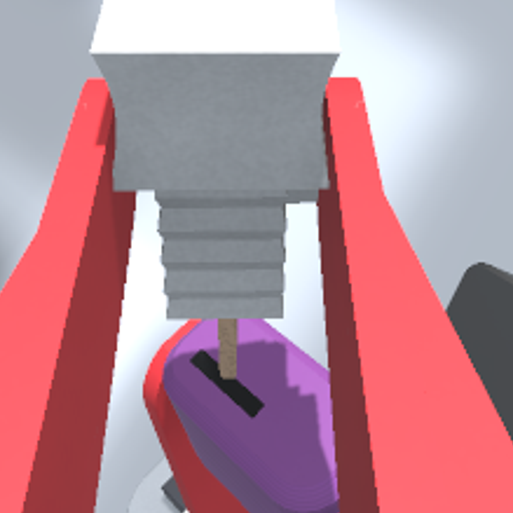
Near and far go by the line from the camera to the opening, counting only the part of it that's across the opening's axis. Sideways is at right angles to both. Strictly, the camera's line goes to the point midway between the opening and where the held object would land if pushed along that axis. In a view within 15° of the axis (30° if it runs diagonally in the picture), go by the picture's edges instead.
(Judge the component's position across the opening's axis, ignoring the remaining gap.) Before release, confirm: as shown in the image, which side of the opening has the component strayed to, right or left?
Right
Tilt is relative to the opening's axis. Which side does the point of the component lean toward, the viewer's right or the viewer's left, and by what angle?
The viewer's left, 11.5°
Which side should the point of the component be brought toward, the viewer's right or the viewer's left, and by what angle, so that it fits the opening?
The viewer's right, 11.5°
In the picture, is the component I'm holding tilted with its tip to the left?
Yes
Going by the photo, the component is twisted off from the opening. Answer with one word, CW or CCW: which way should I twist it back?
CCW
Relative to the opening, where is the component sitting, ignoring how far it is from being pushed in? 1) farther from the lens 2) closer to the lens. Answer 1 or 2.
2
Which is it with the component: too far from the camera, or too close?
Too close to the camera, 3.8 mm.
